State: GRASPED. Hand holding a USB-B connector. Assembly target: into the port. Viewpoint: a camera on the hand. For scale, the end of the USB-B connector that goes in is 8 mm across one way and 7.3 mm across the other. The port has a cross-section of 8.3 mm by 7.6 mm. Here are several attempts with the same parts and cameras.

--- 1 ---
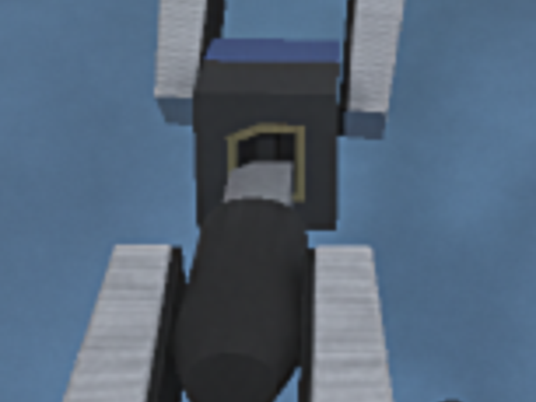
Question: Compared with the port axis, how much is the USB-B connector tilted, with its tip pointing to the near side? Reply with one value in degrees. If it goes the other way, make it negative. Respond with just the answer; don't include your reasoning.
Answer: 0

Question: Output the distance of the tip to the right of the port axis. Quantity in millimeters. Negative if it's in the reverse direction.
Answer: 0.0
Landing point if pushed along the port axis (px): (266, 163)
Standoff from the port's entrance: 8.7 mm

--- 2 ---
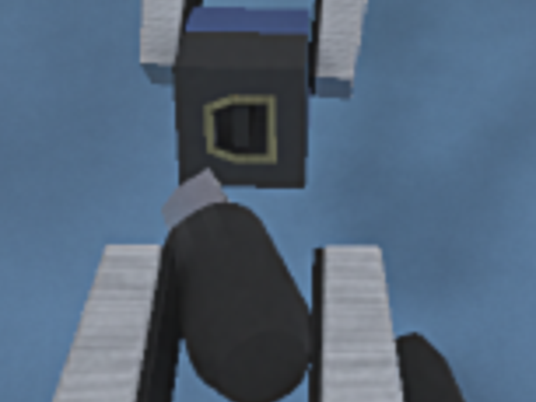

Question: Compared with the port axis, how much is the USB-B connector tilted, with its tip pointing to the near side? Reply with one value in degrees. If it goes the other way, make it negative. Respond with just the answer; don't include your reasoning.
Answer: -13

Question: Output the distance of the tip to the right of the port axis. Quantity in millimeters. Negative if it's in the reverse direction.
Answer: -3.1
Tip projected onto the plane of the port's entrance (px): (220, 117)
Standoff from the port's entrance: 25.3 mm

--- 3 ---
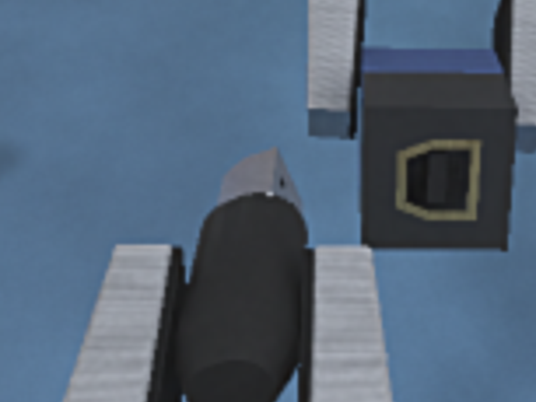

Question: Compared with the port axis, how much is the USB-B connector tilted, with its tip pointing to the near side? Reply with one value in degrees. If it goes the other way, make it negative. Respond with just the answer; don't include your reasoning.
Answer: 2

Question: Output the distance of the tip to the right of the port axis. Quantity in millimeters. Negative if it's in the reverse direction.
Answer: -20.9
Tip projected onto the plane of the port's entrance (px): (262, 179)
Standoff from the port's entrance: 1.5 mm

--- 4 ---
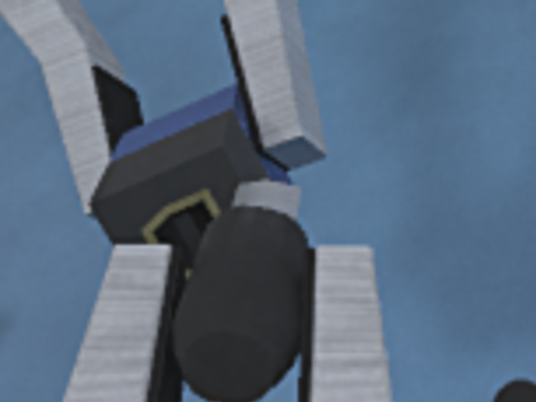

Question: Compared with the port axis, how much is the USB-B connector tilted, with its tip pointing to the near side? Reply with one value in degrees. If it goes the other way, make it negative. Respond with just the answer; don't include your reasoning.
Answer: -6

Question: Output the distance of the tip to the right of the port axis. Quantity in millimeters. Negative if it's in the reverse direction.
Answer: 7.9
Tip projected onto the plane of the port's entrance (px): (265, 209)
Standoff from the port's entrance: 0.6 mm

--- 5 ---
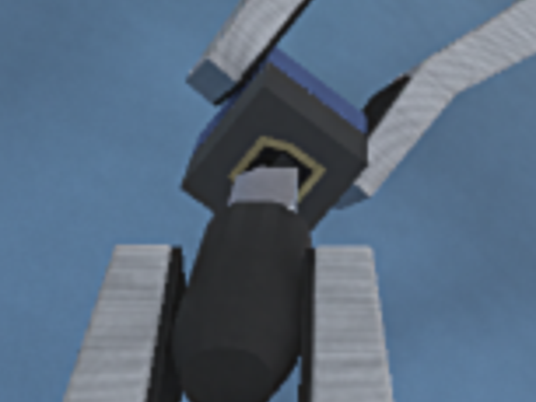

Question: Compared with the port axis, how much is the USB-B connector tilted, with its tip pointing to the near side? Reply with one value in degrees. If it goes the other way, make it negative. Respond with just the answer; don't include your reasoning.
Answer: 2
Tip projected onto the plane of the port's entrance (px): (276, 146)
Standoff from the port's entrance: 18.7 mm
